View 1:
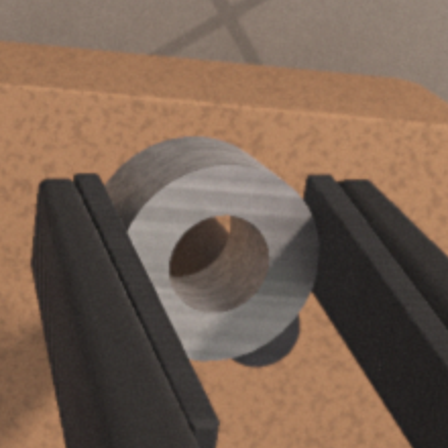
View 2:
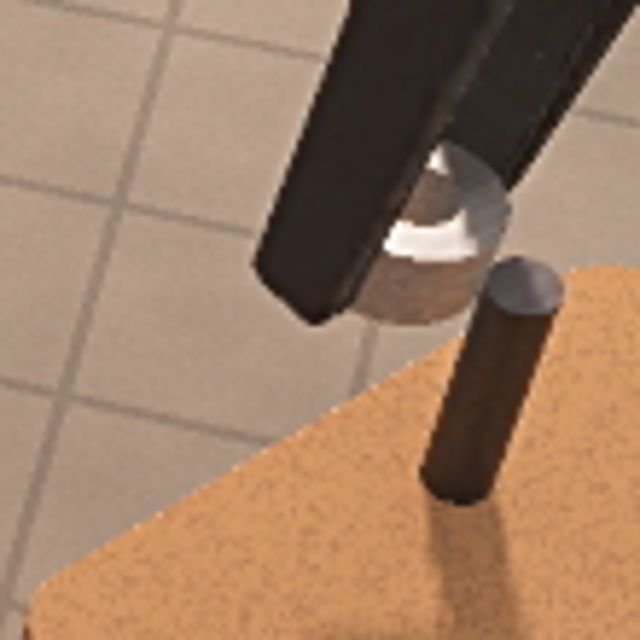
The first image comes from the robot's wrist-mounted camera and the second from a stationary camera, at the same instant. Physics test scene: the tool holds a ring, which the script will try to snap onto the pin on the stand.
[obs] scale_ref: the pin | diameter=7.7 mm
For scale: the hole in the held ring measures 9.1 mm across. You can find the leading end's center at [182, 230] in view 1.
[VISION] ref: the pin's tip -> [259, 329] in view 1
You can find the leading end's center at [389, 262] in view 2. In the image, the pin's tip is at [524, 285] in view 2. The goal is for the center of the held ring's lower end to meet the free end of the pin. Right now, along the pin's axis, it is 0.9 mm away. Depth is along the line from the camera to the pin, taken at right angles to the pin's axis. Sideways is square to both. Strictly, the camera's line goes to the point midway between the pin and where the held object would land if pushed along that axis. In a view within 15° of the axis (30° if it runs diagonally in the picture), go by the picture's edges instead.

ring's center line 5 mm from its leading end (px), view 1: [202, 248]
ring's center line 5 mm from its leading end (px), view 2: [403, 225]
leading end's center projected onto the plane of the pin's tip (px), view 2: [387, 268]
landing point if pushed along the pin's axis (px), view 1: [180, 227]
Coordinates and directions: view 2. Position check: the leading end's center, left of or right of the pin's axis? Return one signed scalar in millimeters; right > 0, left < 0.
-12.8
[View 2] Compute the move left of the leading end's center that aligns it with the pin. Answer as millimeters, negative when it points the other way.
-12.8
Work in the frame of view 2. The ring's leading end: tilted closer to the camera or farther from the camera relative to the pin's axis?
closer
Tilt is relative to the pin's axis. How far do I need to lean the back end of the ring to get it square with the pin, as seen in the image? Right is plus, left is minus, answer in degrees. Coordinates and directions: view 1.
-5.0°
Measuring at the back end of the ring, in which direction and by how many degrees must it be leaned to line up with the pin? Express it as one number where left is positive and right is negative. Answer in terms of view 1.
+5.0°
